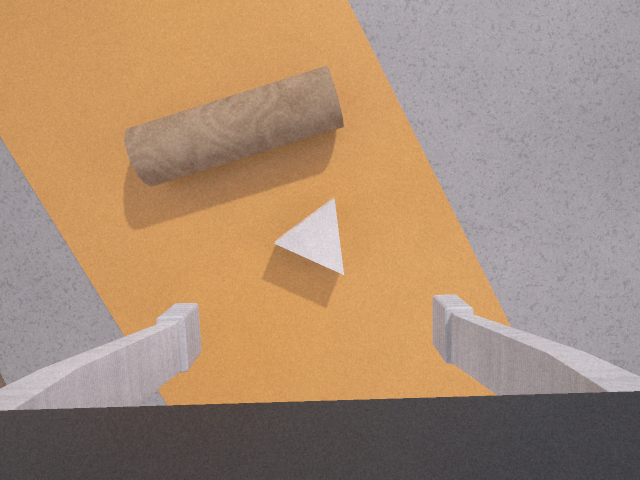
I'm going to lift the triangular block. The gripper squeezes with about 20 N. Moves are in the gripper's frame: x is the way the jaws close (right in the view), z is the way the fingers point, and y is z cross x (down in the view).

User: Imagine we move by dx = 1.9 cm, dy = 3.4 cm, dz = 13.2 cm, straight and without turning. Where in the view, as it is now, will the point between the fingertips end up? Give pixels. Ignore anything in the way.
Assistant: [346, 308]

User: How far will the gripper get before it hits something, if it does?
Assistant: All the way

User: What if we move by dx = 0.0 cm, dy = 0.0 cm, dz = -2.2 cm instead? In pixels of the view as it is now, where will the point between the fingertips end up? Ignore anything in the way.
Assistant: [315, 346]

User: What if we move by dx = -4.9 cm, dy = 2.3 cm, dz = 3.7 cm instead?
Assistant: [217, 348]
